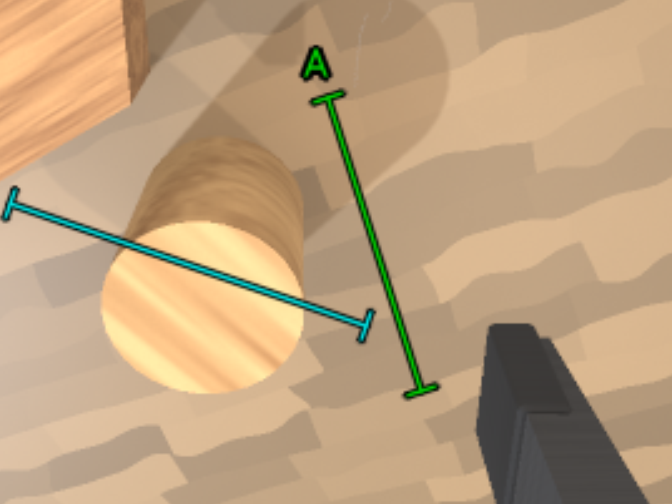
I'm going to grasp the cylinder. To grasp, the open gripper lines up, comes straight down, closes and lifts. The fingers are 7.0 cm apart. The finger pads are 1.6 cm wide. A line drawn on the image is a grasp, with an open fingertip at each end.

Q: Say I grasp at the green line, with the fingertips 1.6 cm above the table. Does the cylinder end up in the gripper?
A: No.
